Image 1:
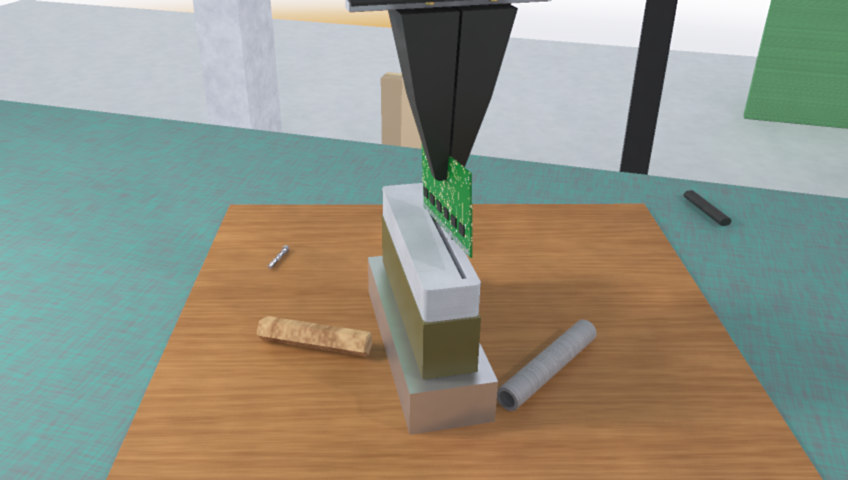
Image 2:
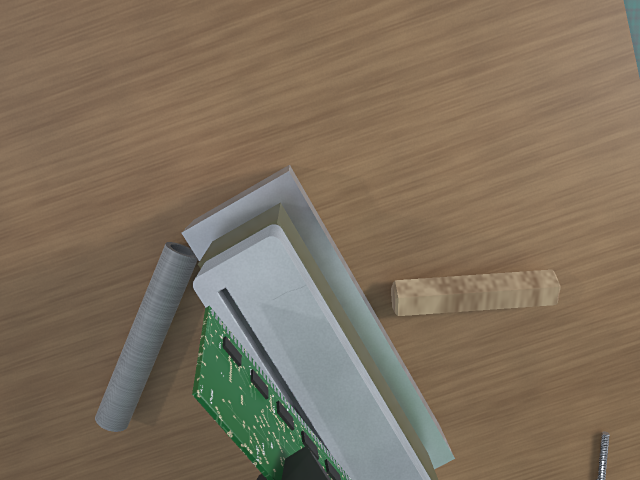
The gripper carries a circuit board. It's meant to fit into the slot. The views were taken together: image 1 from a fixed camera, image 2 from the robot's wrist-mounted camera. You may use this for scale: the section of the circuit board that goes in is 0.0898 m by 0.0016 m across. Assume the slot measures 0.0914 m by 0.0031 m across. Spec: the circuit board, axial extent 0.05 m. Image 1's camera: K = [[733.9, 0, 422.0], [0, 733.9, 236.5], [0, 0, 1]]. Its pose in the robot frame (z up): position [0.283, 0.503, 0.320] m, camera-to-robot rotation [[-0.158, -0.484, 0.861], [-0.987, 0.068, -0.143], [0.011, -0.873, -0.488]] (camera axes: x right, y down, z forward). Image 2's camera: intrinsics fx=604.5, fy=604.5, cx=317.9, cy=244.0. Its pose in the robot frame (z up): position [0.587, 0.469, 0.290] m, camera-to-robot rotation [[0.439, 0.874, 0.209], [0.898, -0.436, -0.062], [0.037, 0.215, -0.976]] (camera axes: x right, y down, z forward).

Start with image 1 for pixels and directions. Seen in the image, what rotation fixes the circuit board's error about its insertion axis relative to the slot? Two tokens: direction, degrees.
clockwise 4

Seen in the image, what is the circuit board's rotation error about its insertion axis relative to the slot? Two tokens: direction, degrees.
anticlockwise 4

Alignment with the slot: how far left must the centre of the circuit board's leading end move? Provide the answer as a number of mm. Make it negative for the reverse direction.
0.3

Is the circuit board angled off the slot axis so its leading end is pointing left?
no

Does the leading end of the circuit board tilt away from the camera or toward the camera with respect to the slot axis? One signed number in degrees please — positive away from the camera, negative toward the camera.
-7

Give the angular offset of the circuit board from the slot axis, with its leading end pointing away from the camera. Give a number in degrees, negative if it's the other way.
-7

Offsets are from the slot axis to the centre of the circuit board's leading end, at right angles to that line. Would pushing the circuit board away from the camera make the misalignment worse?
No

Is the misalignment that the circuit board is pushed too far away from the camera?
No

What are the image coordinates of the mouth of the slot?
(445, 239)

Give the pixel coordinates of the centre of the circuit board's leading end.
(446, 230)

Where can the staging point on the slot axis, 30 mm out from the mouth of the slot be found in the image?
(446, 196)

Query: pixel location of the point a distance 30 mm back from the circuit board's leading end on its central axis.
(444, 184)

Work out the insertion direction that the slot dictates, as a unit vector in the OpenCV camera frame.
[-0.01, 0.87, 0.49]

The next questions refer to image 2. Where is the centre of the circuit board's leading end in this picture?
(288, 405)

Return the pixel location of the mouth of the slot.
(290, 398)

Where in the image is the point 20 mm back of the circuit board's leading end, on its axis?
(292, 442)

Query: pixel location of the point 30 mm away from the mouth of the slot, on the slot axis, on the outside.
(289, 445)

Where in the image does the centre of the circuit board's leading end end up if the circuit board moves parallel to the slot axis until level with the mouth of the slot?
(288, 395)

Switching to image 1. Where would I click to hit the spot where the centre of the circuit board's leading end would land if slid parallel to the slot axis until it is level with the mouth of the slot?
(445, 240)
